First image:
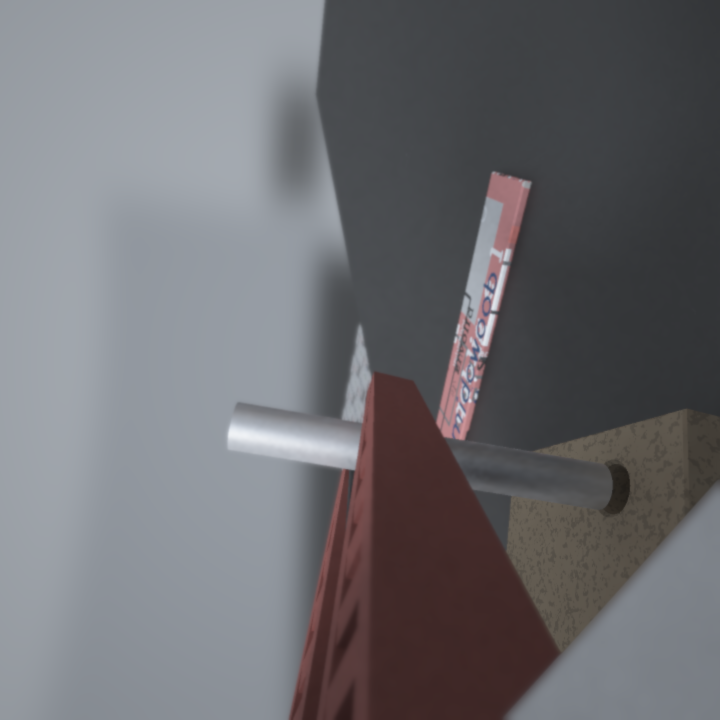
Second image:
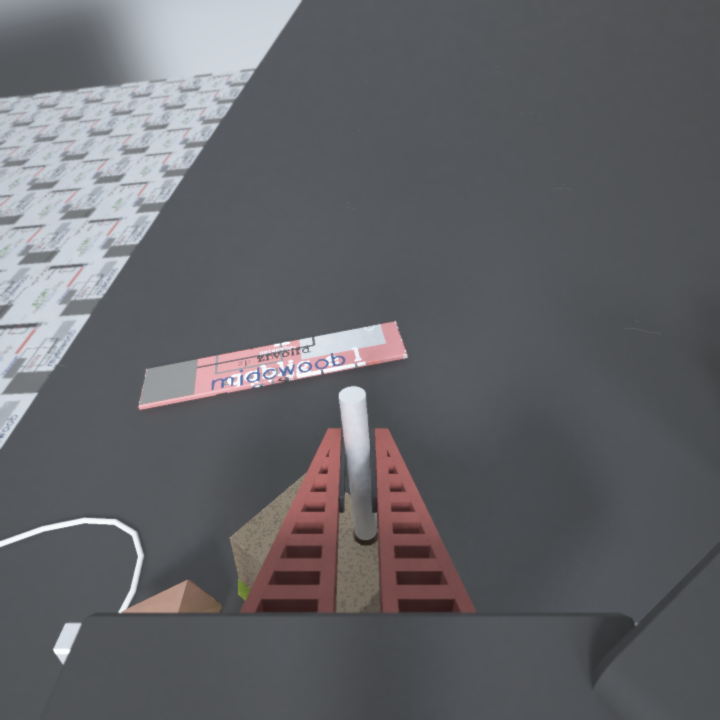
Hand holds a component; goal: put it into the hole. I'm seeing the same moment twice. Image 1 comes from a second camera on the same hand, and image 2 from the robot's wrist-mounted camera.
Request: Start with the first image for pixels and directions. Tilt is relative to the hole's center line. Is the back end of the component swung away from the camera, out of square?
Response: Yes

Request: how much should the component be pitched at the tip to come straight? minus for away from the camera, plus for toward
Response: -3°

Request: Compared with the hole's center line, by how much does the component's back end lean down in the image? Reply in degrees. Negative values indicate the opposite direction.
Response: 3

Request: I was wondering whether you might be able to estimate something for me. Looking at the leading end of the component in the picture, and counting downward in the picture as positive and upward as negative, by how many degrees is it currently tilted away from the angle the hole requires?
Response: -3°

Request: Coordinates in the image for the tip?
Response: x=599, y=486

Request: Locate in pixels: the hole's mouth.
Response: x=610, y=488

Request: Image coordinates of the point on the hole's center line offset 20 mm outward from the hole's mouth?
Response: x=497, y=462

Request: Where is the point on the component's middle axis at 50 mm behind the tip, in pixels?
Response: x=297, y=436

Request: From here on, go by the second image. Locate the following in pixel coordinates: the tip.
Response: x=365, y=530

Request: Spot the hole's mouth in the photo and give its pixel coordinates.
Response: x=366, y=534

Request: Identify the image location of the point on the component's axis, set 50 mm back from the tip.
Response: x=354, y=422

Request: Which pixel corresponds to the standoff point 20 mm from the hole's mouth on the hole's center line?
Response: x=366, y=495

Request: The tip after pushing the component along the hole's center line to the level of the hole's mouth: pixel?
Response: x=365, y=534

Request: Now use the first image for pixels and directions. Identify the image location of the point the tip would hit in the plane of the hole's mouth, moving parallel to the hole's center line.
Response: x=610, y=489
